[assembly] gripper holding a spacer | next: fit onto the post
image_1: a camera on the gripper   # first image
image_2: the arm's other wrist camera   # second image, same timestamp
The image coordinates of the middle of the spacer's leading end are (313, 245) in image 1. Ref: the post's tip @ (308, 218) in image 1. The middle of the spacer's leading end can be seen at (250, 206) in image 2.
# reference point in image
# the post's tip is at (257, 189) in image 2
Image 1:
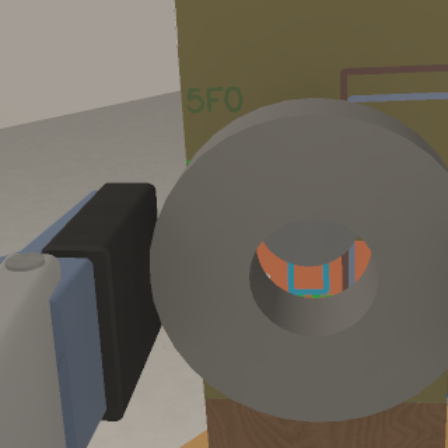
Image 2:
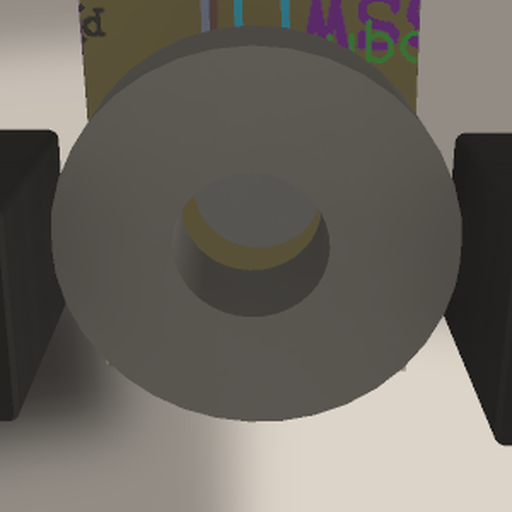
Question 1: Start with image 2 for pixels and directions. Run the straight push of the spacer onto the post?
No. Move the spacer 1.0 mm right and 1.3 mm away from the camera. Then guide it straight on.
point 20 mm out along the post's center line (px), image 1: (306, 260)
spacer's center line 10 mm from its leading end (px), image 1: (313, 269)
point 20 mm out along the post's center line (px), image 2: (258, 242)
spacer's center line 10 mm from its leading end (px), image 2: (250, 234)
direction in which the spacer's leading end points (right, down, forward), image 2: [0.12, -0.31, 0.94]
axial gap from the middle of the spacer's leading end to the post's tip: 10.4 mm
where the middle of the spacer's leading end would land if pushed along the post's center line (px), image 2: (250, 181)
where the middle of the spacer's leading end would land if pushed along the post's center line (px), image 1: (313, 225)
